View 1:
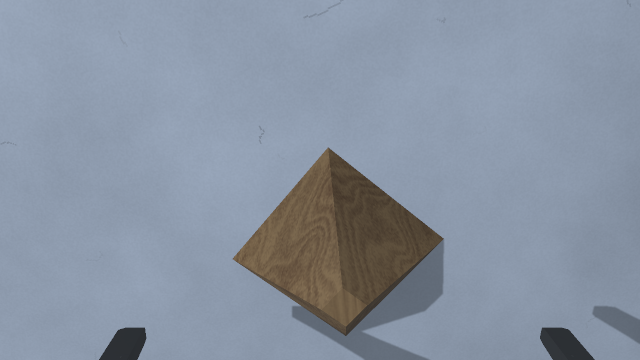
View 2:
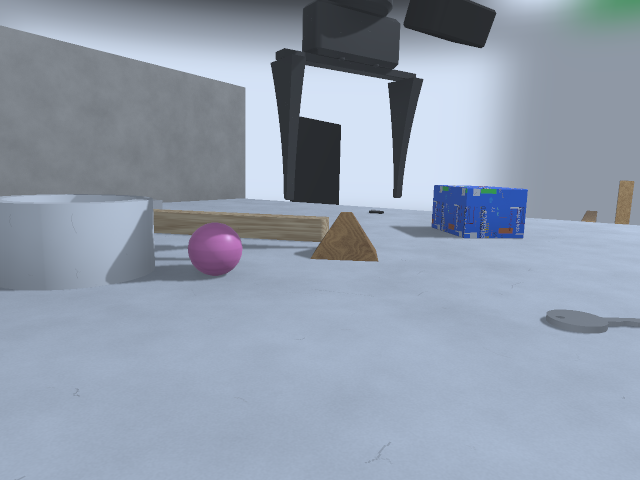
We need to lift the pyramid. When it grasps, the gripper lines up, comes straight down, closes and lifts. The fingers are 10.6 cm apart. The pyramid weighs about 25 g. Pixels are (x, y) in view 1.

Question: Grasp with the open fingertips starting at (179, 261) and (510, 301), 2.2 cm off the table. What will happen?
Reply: It slips out of the fingers as they lift.
